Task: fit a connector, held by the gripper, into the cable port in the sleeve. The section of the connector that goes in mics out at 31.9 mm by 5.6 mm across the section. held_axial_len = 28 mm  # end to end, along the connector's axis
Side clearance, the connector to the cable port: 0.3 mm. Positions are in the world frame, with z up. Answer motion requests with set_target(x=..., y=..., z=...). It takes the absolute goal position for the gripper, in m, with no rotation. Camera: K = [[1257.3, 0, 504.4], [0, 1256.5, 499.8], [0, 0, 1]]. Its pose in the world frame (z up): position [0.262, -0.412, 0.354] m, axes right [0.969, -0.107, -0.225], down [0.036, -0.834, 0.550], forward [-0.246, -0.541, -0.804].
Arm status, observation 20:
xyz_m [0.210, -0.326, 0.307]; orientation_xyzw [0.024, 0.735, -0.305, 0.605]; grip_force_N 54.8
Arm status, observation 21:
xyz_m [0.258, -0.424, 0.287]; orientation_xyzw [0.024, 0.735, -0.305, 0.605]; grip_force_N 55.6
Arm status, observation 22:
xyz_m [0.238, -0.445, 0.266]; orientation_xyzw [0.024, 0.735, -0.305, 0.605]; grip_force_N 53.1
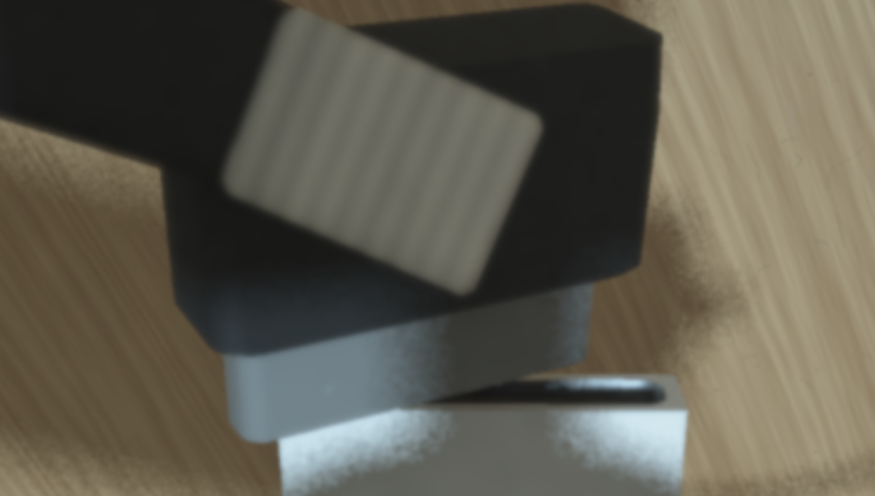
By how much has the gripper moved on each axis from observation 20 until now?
[0.028, -0.119, -0.041]
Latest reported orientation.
[0.024, 0.735, -0.305, 0.605]
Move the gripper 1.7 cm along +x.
set_target(x=0.255, y=-0.445, z=0.266)
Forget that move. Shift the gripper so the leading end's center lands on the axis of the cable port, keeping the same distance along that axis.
set_target(x=0.242, y=-0.446, z=0.259)
